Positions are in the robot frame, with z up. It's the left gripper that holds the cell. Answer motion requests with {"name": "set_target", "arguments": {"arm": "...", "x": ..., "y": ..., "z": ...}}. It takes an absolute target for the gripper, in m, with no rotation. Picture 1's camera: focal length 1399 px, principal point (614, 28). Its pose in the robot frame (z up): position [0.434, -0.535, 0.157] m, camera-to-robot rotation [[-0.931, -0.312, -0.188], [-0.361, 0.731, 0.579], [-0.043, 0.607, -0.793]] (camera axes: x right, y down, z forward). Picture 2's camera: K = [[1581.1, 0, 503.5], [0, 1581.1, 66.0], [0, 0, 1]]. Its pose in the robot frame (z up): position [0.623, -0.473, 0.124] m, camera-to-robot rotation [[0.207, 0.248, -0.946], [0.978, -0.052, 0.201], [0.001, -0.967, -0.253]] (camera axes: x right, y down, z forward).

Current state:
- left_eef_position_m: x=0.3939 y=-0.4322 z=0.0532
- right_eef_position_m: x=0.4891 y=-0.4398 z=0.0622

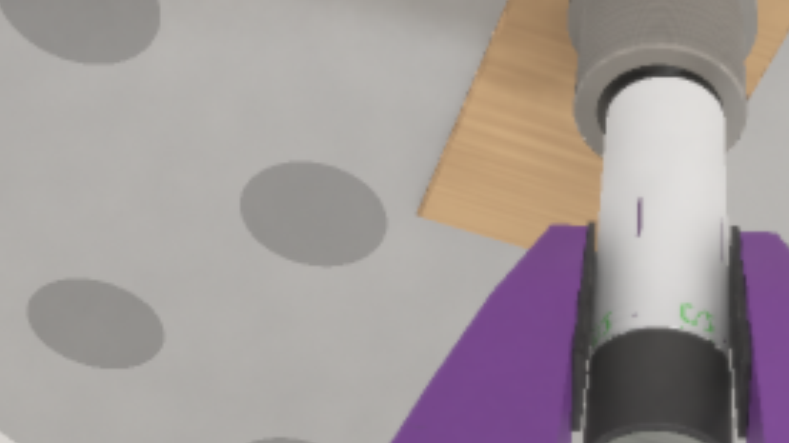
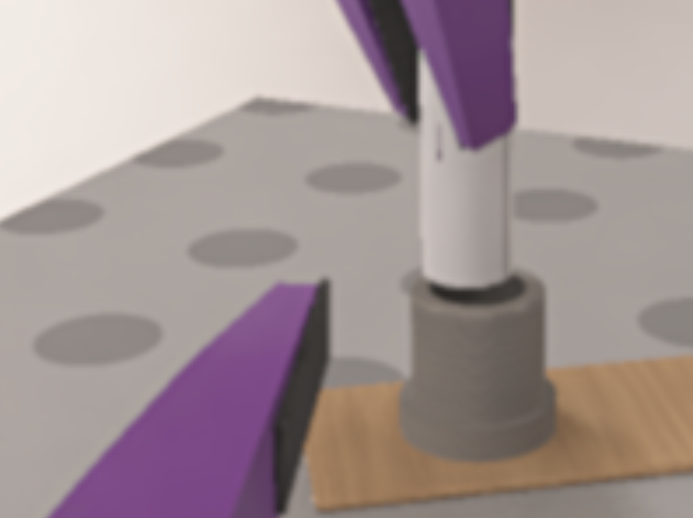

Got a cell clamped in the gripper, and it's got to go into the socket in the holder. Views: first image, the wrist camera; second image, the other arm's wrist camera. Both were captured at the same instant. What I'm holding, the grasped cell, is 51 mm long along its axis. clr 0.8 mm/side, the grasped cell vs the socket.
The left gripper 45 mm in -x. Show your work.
Now at x=0.3939 y=-0.4322 z=0.0532
Move by x=-0.0450 y=0.0000 z=0.0000
x: 0.3939 - 0.0450 = 0.3489
y: -0.4322 + 0.0000 = -0.4322
z: 0.0532 + 0.0000 = 0.0532
So: {"name": "set_target", "arguments": {"arm": "left", "x": 0.3489, "y": -0.4322, "z": 0.0532}}
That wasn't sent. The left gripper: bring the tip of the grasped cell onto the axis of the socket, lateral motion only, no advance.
{"name": "set_target", "arguments": {"arm": "left", "x": 0.3940, "y": -0.4307, "z": 0.0532}}
